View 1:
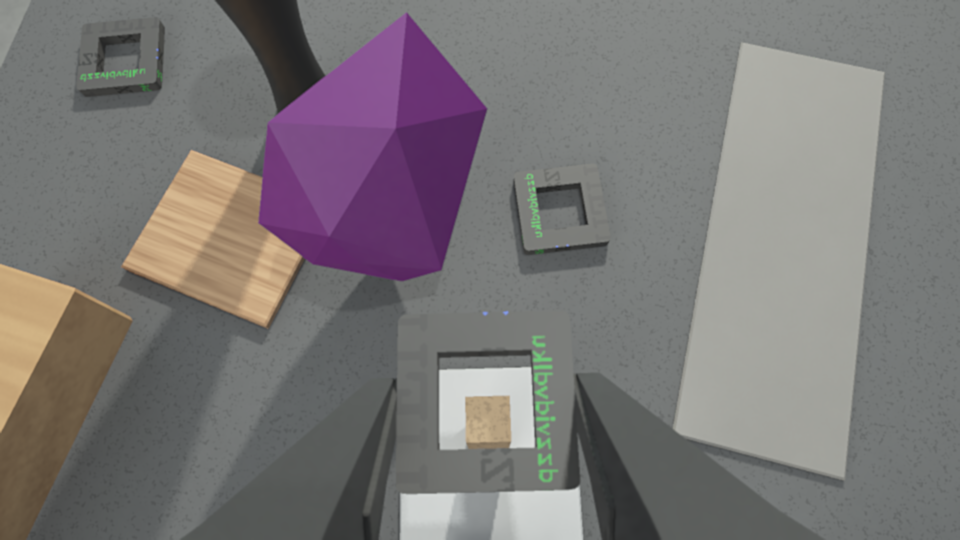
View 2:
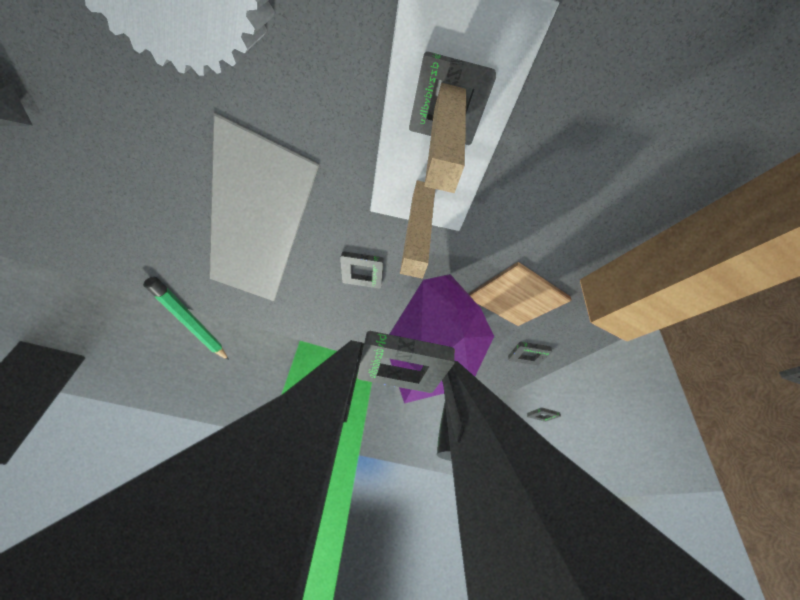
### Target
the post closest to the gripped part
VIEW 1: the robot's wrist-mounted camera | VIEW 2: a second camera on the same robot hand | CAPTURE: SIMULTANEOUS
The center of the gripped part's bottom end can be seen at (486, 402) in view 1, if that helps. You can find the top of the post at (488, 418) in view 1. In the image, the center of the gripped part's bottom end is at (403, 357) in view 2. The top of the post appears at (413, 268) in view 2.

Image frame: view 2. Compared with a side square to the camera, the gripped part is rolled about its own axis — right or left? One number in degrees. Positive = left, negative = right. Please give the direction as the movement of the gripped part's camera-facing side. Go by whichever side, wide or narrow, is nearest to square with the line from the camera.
-7
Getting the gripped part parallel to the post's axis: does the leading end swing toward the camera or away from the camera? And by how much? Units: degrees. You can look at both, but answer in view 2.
0°
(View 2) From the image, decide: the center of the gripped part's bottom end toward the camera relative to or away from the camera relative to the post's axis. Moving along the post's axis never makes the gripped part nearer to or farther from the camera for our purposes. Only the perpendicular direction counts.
toward
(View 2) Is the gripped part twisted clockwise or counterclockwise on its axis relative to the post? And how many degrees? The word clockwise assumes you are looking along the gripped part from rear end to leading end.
0°
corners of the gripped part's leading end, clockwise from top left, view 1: (401, 322), (566, 317), (577, 490), (399, 494)
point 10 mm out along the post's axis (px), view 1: (487, 412)
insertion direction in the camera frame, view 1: [0.01, 0.32, 0.95]
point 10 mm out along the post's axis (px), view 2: (411, 288)
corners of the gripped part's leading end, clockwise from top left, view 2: (367, 329), (456, 347), (432, 380), (359, 366)
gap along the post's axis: 39.1 mm
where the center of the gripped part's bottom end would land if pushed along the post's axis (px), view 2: (415, 265)
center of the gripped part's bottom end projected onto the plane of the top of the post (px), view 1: (487, 429)
